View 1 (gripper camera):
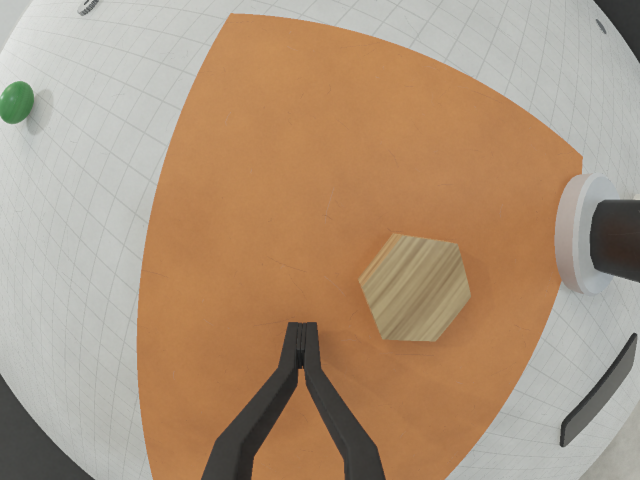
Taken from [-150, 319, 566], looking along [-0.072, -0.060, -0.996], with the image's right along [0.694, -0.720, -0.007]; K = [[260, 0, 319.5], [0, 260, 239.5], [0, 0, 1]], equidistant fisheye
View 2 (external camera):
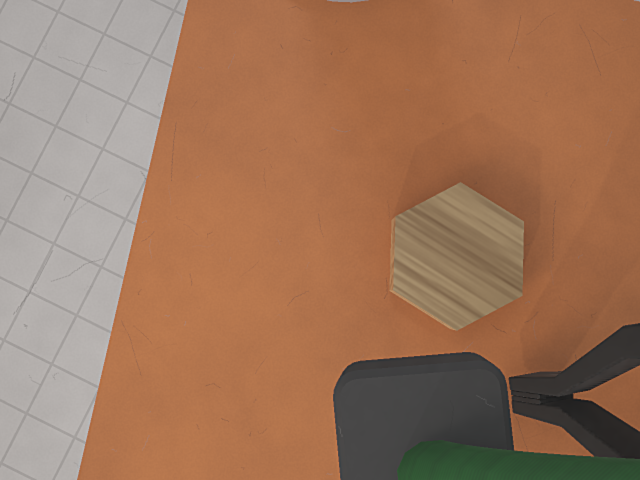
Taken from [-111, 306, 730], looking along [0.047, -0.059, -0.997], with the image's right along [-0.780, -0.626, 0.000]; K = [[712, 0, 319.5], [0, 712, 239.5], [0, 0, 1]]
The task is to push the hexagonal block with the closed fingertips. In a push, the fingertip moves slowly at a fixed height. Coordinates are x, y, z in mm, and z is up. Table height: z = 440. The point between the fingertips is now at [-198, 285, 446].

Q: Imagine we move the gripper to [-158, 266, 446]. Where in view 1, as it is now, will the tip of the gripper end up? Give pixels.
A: [389, 303]

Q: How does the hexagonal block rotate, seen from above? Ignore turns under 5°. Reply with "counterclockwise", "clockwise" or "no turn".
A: no turn

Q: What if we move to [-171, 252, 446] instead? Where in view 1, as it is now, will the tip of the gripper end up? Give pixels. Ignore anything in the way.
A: [388, 336]
